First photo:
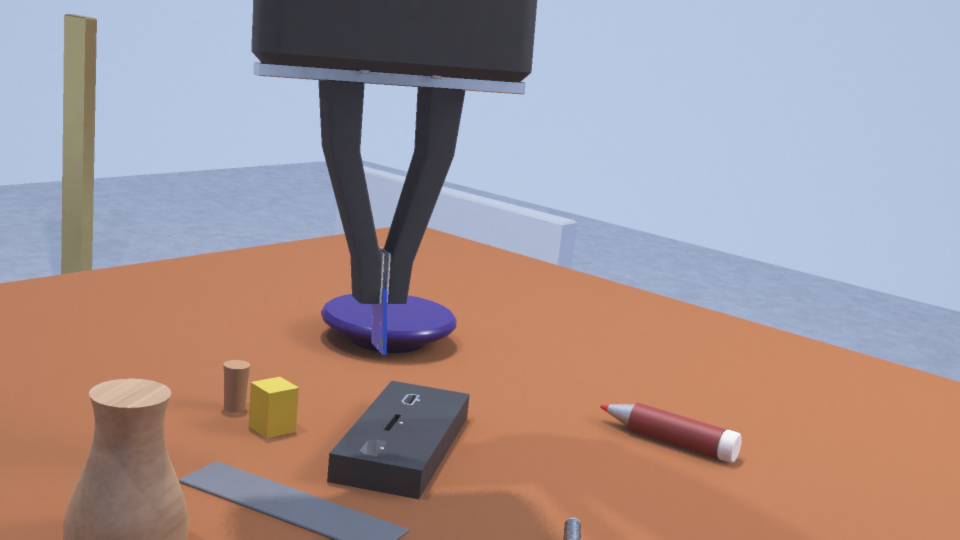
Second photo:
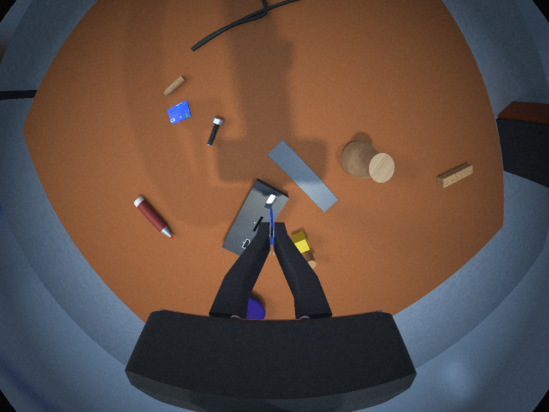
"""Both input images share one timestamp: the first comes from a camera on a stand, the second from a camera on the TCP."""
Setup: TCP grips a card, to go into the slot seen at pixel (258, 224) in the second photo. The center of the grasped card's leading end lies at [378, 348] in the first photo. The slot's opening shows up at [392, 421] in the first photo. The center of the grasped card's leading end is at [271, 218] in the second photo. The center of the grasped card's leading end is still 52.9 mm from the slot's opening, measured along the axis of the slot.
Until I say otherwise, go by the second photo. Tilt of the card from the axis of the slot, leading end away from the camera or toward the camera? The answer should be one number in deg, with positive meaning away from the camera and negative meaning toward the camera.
-5
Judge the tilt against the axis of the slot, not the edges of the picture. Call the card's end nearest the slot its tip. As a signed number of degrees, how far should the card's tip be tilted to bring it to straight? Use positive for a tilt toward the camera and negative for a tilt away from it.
-5°
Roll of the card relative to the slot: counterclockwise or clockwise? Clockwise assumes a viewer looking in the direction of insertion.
counterclockwise
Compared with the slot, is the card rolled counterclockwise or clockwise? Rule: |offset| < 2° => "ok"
counterclockwise
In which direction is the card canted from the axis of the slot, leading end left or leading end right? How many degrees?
left, 4°
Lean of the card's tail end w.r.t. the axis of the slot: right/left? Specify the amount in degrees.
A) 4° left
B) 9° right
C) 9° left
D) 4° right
D
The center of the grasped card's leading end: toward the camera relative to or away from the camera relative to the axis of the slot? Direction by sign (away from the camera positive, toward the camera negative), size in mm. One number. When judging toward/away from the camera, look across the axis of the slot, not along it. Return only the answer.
-34.2
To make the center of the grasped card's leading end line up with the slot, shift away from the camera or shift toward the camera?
away
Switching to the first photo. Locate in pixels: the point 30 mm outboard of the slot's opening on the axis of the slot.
[397, 369]
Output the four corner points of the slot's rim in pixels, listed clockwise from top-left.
[396, 413], [401, 414], [388, 430], [383, 429]
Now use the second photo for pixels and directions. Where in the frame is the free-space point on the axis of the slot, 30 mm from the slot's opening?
[256, 234]
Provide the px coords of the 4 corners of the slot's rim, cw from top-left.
[261, 216], [263, 217], [254, 231], [252, 230]
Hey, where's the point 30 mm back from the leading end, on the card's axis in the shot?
[272, 233]
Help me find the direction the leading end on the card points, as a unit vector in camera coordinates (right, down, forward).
[-0.05, -0.42, 0.90]
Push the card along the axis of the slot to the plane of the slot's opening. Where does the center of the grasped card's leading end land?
[271, 202]
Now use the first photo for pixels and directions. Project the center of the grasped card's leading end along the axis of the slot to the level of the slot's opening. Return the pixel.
[370, 447]
